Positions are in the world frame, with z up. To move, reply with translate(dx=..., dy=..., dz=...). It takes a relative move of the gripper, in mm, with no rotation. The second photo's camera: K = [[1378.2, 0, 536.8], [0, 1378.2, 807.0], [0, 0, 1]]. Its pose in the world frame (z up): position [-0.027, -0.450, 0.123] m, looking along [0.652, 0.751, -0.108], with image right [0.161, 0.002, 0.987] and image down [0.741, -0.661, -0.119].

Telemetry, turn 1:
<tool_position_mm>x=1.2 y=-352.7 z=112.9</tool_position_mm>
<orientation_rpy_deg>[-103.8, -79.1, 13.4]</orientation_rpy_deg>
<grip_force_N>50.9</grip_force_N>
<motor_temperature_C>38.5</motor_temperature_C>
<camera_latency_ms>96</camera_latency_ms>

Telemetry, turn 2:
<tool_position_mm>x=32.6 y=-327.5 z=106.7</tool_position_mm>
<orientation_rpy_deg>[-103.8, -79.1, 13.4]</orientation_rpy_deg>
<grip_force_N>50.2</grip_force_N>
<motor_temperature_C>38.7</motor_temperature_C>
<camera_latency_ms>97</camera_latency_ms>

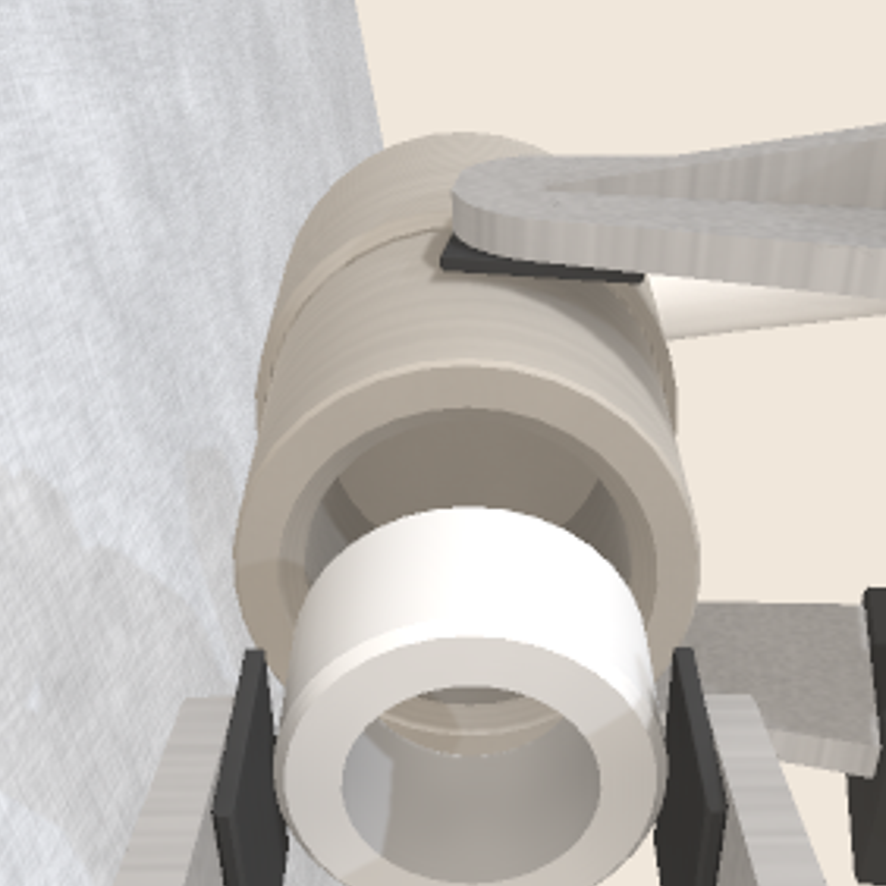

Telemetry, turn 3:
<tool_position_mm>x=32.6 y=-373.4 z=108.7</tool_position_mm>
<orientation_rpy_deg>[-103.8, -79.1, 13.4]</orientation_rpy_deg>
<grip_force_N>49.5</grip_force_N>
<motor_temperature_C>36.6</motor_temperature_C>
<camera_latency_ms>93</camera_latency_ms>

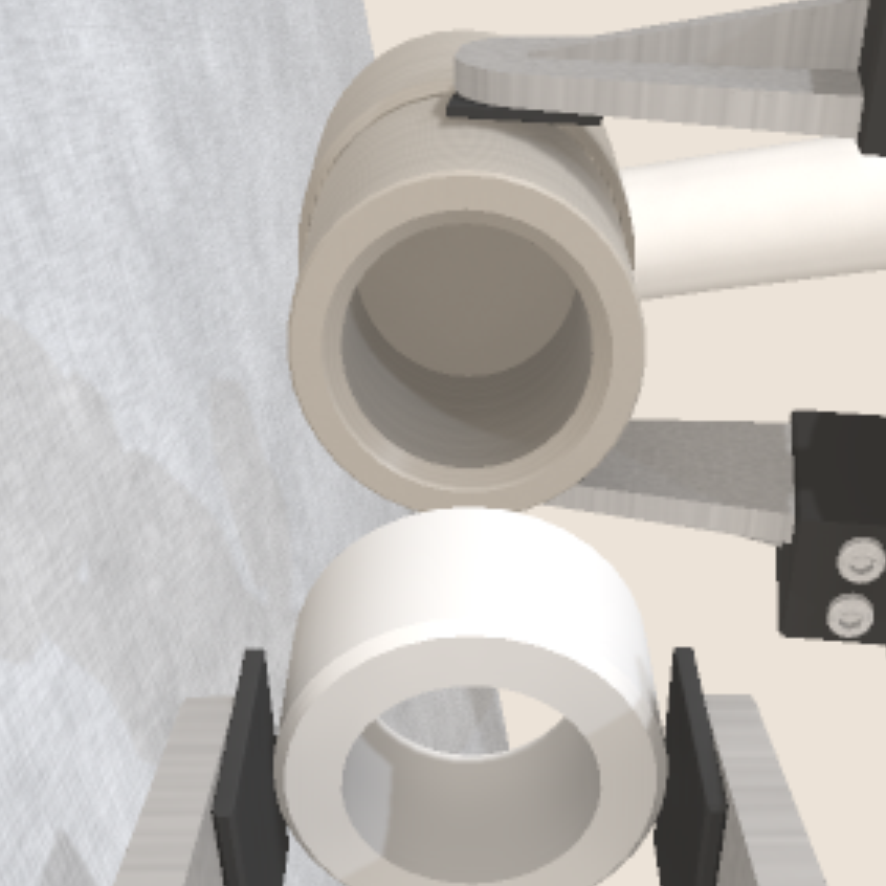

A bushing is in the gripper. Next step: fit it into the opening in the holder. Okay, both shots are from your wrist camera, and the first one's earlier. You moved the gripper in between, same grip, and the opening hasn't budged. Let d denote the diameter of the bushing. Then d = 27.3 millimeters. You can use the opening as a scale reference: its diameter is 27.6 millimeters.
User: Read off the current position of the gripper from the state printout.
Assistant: x=32.6 y=-373.4 z=108.7

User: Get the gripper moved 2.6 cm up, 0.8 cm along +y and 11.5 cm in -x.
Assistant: translate(dx=-115.0, dy=8.0, dz=26.0)
